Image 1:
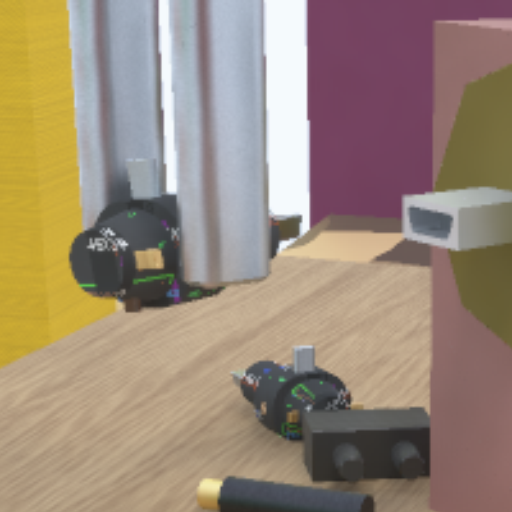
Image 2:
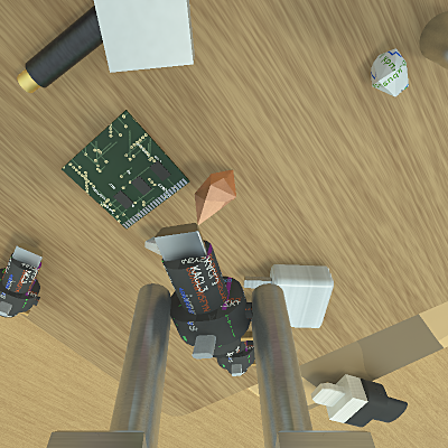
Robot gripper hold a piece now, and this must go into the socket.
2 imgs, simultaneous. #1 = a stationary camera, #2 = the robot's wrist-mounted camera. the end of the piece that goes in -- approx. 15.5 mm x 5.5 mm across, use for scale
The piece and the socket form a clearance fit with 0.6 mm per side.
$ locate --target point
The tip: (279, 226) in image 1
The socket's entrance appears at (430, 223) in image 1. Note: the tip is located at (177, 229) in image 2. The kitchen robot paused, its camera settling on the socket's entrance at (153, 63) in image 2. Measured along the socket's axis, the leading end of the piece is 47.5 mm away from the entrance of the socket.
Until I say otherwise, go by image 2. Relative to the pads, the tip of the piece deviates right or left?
Left
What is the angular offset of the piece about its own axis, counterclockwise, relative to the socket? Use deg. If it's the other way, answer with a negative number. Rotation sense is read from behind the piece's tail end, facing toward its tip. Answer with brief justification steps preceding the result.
Across its tip, its midline runs from (156, 232) to (198, 226)
Matched to the socket, that would run from (156, 234) to (198, 224)
So it's rolled about 10° counterclockwise
Answer: +10
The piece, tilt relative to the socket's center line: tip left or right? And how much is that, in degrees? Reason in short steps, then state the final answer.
Tip at (177, 229)
50 mm back along its center line: (218, 332)
If it were straight, that would be at (195, 336)
The difference has a component of 23.8 px right
At about 2.54 px/mm, that's 23.8 / 2.54 = 9.4 mm
Its tail end leans asin(9.4 / 50) = 11° that way, so its tip points left
Answer: Left, 11°
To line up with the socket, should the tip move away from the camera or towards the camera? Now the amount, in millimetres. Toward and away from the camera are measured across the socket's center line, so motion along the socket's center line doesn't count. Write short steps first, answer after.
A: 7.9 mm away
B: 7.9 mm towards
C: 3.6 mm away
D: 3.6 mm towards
Image 2: tip at (177, 229), socket at (153, 63)
Image 1: tip at (279, 226), socket at (430, 223)
Let g be the gap along the axis, d the offset away from image 2's camera, and s the offset to the right in image 2
s ≈ -1.1 mm
In image 2 it looks 47.3 mm out along the axis: 0.98 g - 0.19 d = 47.3
In image 1 it looks -3.8 mm across the axis (down is positive): 0.93 d + 0.38 s = -3.8
Solving: g = 47.6 mm, d = -3.6 mm
Answer: C
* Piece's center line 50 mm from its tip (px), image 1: (121, 259)
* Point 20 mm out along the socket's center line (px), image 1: (370, 231)
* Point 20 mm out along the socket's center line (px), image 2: (166, 140)
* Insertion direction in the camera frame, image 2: [-0.09, -0.78, -0.62]
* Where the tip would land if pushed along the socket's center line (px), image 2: (150, 67)
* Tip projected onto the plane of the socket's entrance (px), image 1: (428, 207)
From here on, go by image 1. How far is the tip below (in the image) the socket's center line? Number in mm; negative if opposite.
-3.8
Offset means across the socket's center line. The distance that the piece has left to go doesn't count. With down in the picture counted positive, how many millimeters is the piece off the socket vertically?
-3.8 mm
